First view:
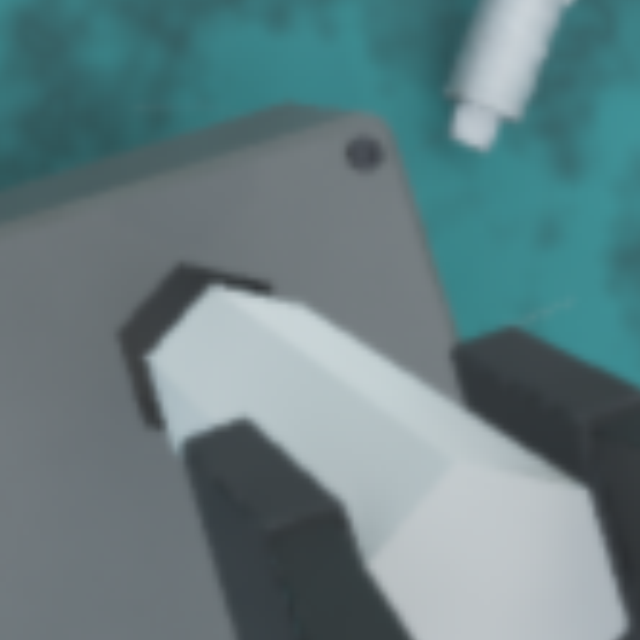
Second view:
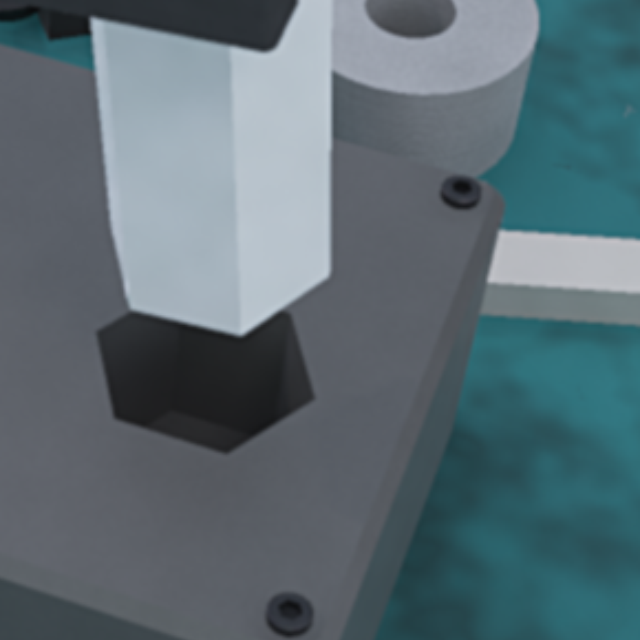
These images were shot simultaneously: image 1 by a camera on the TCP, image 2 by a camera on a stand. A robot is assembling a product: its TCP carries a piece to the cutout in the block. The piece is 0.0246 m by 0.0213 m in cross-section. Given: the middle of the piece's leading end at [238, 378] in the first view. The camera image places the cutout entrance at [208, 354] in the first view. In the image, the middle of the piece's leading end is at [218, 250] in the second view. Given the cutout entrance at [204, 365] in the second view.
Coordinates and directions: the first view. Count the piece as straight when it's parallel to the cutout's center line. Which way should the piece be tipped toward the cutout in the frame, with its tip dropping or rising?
dropping

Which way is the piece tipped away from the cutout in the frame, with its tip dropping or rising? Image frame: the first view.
rising

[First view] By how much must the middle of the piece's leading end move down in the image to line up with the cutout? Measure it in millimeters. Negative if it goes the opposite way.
0

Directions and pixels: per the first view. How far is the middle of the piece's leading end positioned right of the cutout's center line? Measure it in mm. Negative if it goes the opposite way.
0
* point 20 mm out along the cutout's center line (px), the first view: [241, 383]
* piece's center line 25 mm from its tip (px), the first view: [307, 437]
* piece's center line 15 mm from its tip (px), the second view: [214, 149]
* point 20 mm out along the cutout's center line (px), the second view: [217, 240]
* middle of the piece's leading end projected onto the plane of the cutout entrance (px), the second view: [206, 365]
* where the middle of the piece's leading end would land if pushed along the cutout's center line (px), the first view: [207, 352]
